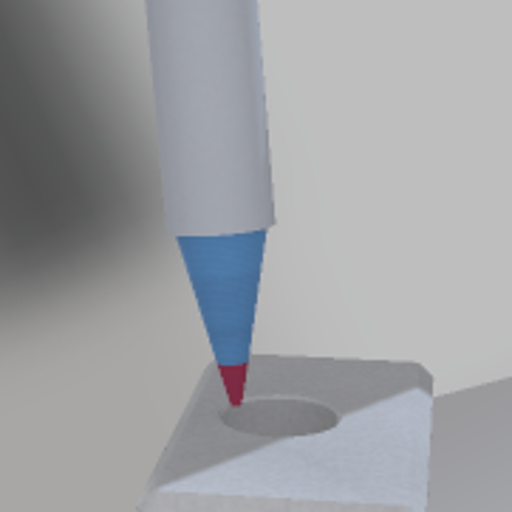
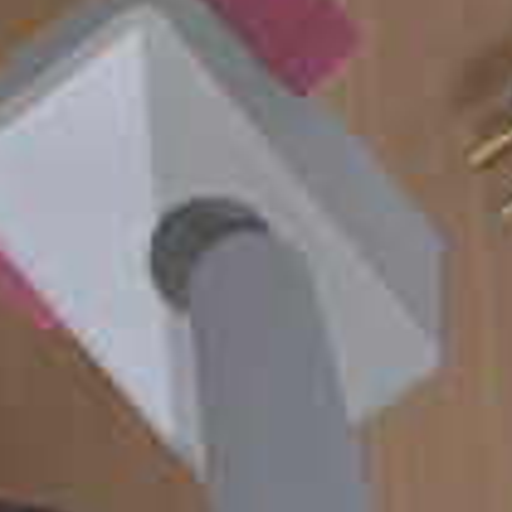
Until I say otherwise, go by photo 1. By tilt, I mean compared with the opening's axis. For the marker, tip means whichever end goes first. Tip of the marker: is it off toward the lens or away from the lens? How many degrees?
Toward the lens, 5°

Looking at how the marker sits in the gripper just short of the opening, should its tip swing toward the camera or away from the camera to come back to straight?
Its tip should swing 5° away from the camera.

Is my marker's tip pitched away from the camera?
No.

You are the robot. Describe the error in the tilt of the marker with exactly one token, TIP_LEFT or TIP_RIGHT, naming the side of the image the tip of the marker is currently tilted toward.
TIP_RIGHT

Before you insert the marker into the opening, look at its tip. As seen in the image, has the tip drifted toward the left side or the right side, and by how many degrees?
The right side, 5 degrees

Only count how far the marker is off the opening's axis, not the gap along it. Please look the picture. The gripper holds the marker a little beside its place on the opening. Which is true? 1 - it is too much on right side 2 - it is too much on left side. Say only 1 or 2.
2

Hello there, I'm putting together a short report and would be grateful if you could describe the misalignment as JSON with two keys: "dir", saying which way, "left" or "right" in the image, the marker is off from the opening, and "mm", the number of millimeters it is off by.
{"dir": "left", "mm": 5.0}

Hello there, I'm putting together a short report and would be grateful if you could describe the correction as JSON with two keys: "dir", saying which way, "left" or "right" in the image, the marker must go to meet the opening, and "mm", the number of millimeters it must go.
{"dir": "right", "mm": 5.0}
